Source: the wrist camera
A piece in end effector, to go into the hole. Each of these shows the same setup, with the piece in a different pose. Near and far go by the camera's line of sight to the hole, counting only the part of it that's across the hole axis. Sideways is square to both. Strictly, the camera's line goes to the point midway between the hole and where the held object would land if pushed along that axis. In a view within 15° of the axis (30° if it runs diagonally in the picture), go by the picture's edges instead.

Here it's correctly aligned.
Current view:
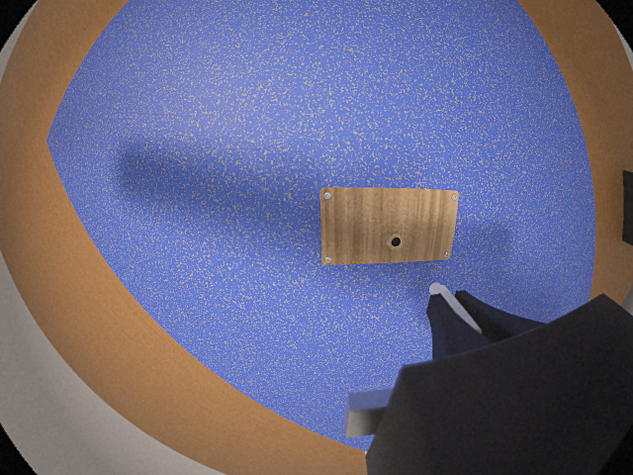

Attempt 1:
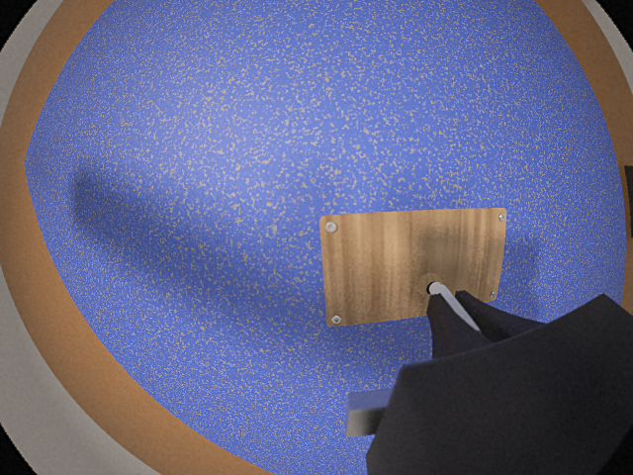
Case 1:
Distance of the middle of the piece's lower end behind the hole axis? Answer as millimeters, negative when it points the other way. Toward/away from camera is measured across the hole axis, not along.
-2
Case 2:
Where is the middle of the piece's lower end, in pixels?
(434, 287)

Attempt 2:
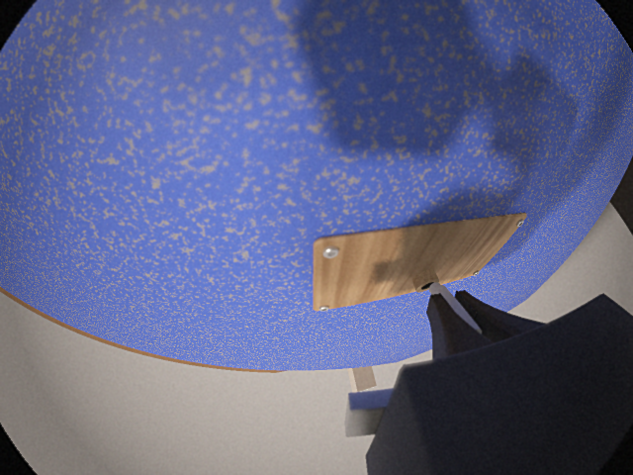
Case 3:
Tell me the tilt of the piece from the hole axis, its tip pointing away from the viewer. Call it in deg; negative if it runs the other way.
33
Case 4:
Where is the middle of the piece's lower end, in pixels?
(434, 287)

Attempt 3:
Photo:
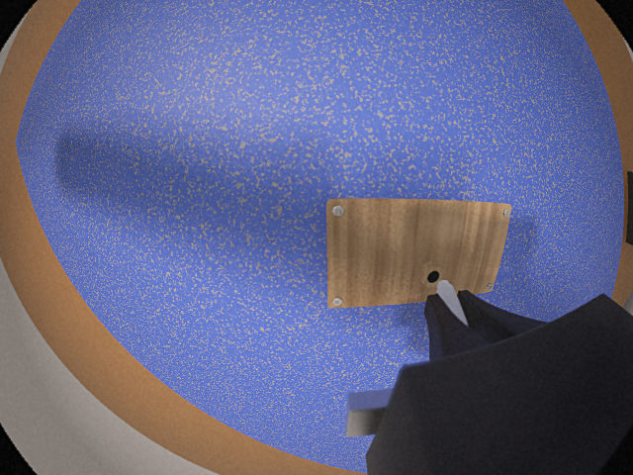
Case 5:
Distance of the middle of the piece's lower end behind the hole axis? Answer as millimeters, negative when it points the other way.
1
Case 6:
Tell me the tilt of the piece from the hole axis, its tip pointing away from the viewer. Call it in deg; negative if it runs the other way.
4
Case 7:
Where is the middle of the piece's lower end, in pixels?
(442, 284)

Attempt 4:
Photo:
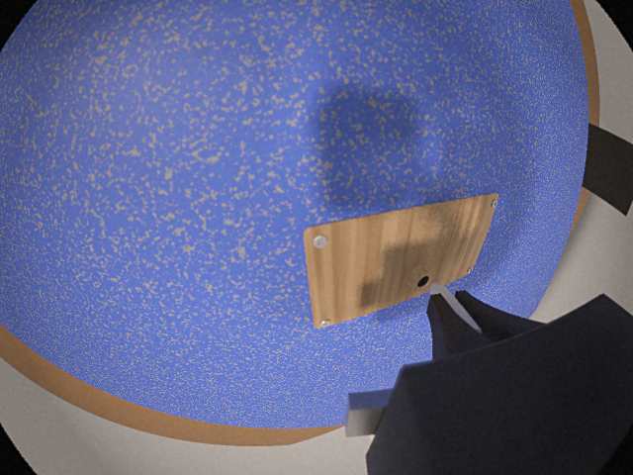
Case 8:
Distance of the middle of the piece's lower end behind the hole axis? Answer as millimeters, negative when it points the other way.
3
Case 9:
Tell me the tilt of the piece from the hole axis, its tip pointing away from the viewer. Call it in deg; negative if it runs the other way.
22
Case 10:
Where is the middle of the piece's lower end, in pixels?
(434, 287)

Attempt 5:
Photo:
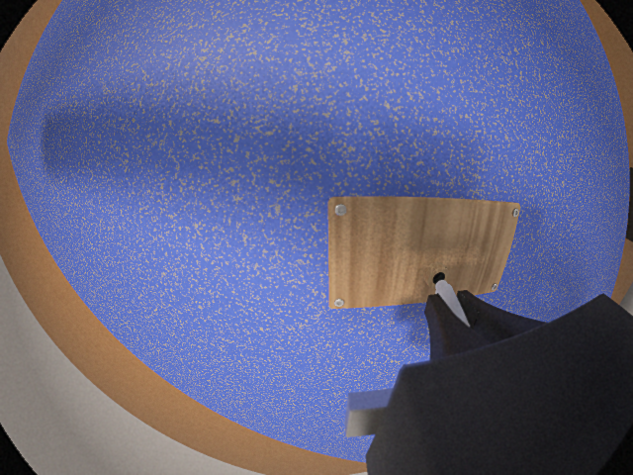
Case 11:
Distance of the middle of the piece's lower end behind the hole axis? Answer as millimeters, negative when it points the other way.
1
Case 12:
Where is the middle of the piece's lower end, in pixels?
(441, 285)

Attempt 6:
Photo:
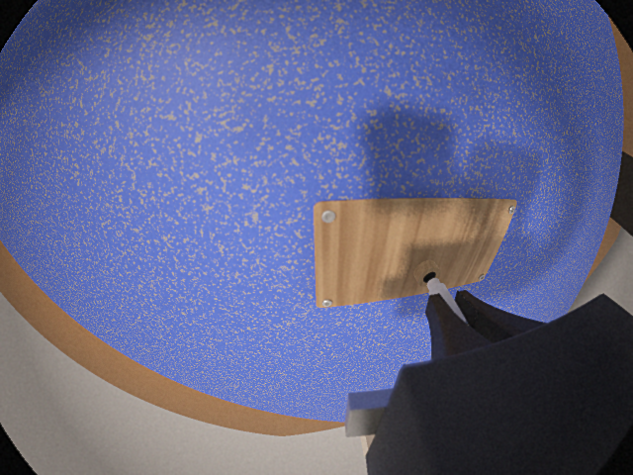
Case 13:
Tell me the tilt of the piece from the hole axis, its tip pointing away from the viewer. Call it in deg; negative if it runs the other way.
0
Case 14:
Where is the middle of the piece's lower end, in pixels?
(432, 282)

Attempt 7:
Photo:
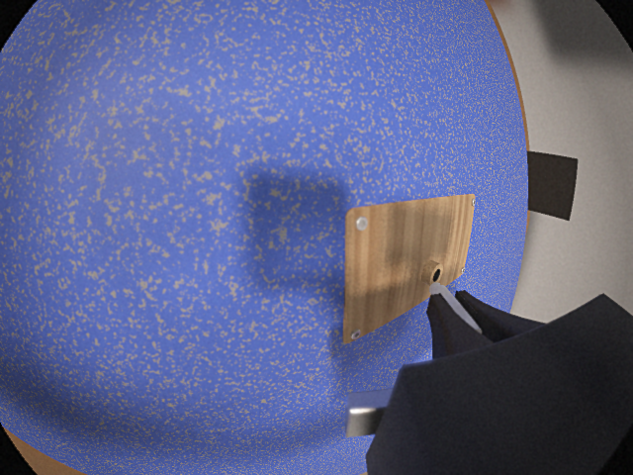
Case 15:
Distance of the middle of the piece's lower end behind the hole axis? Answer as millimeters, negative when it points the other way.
-5
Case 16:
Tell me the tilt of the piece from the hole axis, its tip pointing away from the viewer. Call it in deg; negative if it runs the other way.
27
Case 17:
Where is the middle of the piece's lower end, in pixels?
(434, 287)
